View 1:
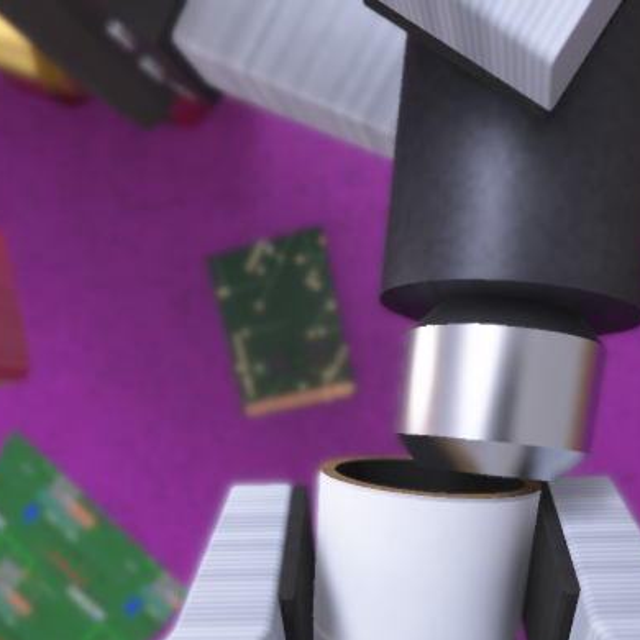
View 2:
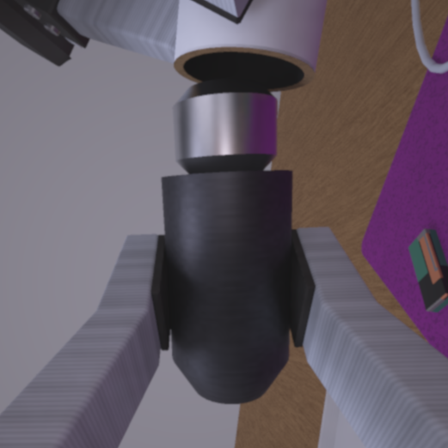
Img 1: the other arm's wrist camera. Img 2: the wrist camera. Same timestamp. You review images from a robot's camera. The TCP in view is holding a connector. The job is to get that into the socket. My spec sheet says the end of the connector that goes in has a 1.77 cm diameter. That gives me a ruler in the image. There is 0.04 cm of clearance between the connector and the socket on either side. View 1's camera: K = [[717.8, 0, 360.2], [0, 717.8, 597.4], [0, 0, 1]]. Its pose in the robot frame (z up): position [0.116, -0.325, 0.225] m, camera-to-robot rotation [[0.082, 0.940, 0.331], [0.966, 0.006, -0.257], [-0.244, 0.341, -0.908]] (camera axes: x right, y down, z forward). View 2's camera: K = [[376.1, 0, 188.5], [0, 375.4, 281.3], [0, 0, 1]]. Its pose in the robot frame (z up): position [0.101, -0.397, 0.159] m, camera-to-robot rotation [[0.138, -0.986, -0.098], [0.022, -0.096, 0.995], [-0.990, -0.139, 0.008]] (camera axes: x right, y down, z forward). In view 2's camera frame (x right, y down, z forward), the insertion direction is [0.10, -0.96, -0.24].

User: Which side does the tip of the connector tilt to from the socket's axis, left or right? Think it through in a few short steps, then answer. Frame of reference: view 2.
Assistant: Tip at [223, 88]
50 mm back along its center line: [229, 359]
If it were straight, that would be at [192, 358]
The difference has a component of 37.1 px right
At about 4.99 px/mm, that's 37.1 / 4.99 = 7.4 mm
Its tail end leans asin(7.4 / 50) = 9° that way, so its tip points left
So: Left

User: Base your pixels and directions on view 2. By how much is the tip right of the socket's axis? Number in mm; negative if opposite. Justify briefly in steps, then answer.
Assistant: Tip at [223, 88], socket at [242, 73]
Gap along the axis ≈ 1.1 mm
Pushed straight in, it lands at [224, 81]
Its miss has a component of 16.9 px left
Scale that way ≈ 6.21 px/mm
Offset = 16.9 / 6.21 = 2.7 mm
So: -2.7

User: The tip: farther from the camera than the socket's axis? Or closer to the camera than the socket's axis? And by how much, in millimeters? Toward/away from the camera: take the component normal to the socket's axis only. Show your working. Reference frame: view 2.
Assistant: View 2: tip at [223, 88], socket at [242, 73]
View 1: tip at [486, 473], socket at [429, 474]
Let g be the gap along the axis, d the offset away from view 2's camera, and s the offset to the right in view 2
s ≈ -2.7 mm
In view 2 it looks 2.5 mm out along the axis: 0.96 g + 0.27 d + 0.01 s = 2.5
In view 1 it looks 5.2 mm across the axis (right is positive): 0.99 d + 0.1 s = 5.2
Solving: g = 1.1 mm, d = 5.5 mm
So: 5.5 mm farther
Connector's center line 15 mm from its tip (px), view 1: [510, 301]
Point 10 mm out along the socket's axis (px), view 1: [440, 366]
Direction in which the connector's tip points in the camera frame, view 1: [-0.11, 0.97, 0.20]
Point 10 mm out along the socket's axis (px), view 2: [234, 141]
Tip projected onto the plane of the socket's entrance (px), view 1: [484, 485]
